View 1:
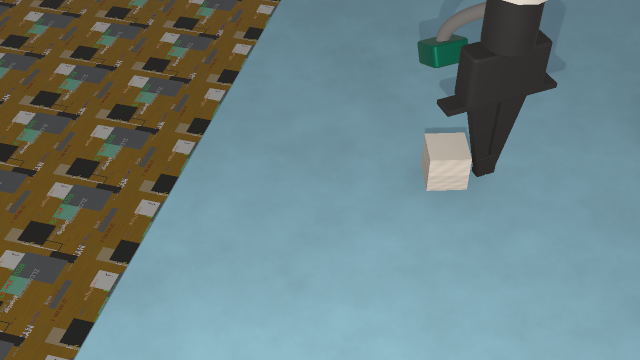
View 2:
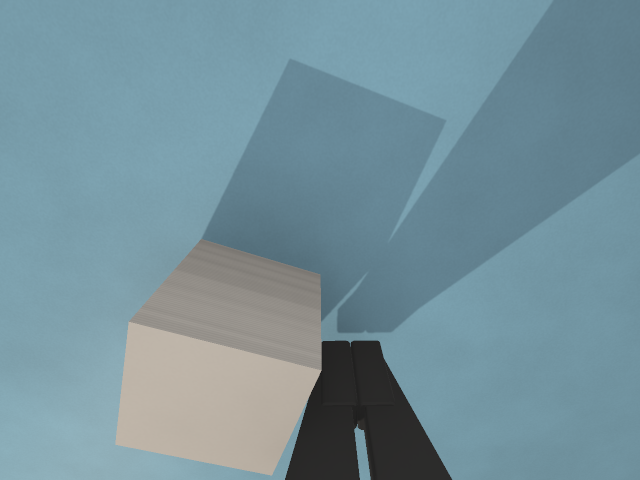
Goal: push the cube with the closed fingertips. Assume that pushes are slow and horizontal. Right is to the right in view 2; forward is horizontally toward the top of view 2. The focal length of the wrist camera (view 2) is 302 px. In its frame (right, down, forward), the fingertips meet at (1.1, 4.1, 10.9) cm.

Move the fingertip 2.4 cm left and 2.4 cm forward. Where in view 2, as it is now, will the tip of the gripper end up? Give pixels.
(280, 296)

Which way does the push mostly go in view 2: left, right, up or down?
left

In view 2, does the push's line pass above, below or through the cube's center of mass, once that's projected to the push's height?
Above it

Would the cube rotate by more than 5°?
Yes

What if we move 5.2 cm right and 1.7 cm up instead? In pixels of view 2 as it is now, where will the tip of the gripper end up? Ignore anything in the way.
(521, 393)
